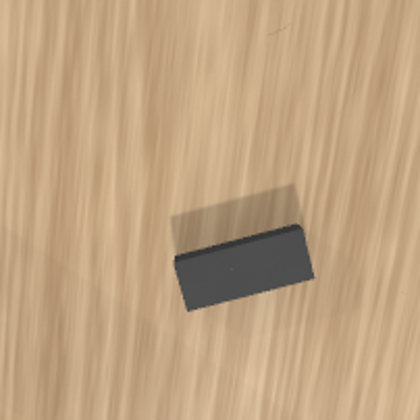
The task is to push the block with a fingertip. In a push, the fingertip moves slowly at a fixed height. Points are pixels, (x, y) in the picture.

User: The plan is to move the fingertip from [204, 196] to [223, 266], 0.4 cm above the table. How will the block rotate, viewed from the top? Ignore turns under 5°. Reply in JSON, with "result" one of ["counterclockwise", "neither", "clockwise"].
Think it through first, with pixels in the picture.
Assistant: In the picture, it goes mostly down.
The center of mass is at [243, 266].
The push's line passes left of the center of mass.
Pushing down, left of the center of mass, turns it counterclockwise.
Answer: {"result": "counterclockwise"}
